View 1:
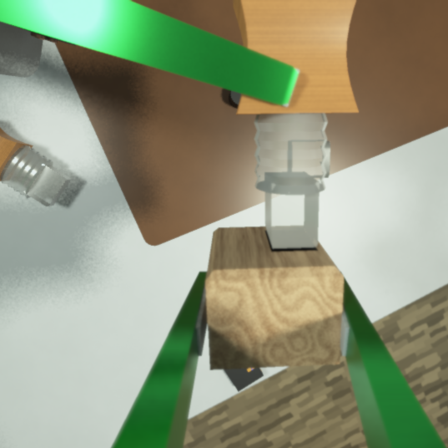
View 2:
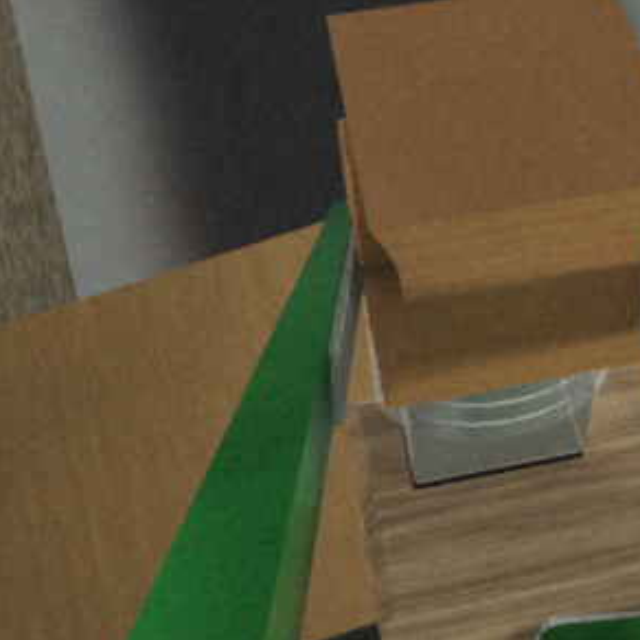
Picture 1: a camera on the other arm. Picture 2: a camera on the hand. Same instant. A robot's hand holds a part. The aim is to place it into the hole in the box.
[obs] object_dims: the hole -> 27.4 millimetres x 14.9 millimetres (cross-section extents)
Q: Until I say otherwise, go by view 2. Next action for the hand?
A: It's lined up and straight, so slide it straight in.

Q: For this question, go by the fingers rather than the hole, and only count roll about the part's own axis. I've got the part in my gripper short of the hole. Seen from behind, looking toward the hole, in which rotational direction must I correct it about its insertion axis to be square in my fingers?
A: Clockwise

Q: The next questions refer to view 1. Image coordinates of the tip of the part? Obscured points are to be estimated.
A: (289, 236)

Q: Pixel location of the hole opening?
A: (289, 239)

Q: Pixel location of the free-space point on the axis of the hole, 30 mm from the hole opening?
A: (289, 150)

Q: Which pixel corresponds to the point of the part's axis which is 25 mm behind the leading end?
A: (289, 163)

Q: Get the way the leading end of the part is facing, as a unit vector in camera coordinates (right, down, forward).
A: [0.01, 0.96, 0.28]

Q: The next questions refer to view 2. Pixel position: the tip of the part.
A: (489, 428)

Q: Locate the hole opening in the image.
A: (488, 431)

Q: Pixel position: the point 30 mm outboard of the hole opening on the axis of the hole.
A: (492, 324)

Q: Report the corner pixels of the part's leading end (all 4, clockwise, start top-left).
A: (402, 405), (555, 376), (578, 452), (418, 483)

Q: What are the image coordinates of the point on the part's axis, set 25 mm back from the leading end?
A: (492, 340)

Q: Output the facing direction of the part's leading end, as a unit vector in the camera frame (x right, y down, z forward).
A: [0.01, 0.70, 0.71]

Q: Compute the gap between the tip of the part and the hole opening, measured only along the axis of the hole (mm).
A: 0.9

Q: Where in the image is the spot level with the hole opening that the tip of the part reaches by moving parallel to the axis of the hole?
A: (489, 431)

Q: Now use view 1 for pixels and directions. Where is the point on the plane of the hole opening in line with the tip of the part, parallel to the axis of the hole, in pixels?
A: (289, 239)
